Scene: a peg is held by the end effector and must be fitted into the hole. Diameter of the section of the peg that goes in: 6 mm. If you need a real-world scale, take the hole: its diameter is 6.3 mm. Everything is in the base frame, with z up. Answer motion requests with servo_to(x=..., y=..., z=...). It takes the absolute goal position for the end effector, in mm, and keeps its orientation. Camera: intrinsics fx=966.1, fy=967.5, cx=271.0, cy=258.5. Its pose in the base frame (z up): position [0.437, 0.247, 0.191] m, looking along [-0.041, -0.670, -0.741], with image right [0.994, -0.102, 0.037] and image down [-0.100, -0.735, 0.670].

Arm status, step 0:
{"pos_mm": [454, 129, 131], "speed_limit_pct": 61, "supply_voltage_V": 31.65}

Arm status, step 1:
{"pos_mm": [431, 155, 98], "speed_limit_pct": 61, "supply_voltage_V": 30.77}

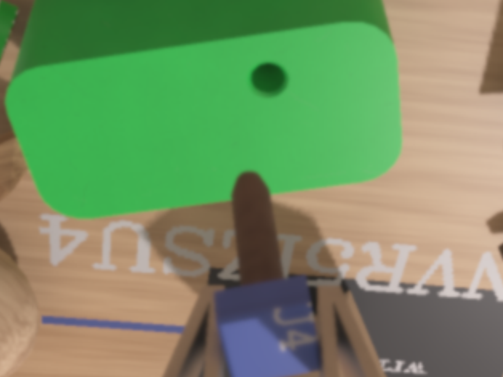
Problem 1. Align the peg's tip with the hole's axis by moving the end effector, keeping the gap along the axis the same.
servo_to(x=435, y=153, z=98)
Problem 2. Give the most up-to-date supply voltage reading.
30.77 V
